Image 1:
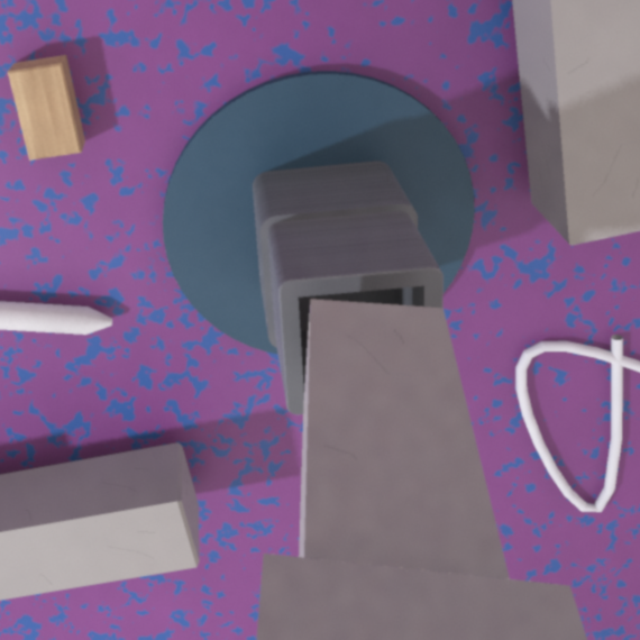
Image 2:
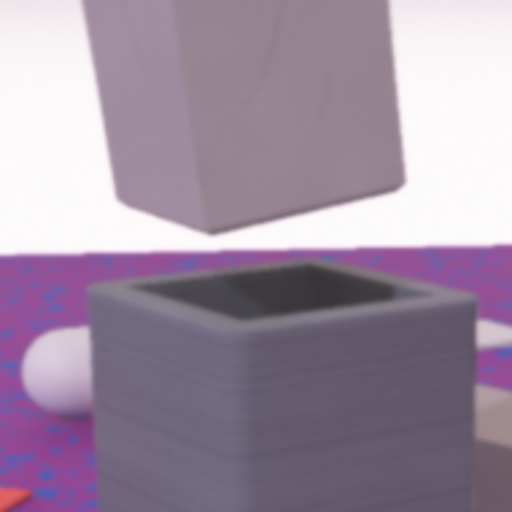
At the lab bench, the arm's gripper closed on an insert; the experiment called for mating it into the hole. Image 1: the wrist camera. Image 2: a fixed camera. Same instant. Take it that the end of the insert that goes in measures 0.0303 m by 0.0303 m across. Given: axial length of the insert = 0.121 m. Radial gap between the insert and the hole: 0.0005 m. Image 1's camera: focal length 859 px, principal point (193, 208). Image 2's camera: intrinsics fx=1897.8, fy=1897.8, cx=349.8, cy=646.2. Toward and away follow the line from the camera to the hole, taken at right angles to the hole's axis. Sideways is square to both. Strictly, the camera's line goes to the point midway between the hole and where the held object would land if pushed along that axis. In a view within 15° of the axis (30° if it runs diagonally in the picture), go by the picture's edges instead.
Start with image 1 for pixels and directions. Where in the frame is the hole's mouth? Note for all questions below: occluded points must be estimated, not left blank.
(362, 344)
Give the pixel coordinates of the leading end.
(370, 355)
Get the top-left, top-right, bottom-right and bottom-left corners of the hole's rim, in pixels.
(298, 297), (424, 285), (423, 390), (304, 400)
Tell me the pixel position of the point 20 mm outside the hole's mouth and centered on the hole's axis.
(378, 391)
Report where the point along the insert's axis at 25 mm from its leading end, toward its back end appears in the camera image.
(376, 421)
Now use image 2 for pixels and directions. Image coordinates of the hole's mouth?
(279, 290)
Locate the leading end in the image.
(259, 201)
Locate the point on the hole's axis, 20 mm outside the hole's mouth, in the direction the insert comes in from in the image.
(276, 141)
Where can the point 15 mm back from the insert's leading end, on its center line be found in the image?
(244, 89)
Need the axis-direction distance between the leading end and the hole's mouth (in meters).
0.0116
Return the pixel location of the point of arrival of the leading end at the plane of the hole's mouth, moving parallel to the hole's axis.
(260, 285)
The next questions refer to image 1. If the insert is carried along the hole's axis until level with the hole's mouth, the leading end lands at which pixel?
(361, 329)
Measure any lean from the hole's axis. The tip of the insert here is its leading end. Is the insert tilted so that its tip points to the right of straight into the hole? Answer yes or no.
yes
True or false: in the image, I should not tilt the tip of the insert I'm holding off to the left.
False
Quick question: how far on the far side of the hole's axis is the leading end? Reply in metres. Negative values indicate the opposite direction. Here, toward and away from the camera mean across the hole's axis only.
-0.0045
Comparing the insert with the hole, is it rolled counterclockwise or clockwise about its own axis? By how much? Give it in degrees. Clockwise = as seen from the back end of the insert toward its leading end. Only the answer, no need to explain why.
6° clockwise
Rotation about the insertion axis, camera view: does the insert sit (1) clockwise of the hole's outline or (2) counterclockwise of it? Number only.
1
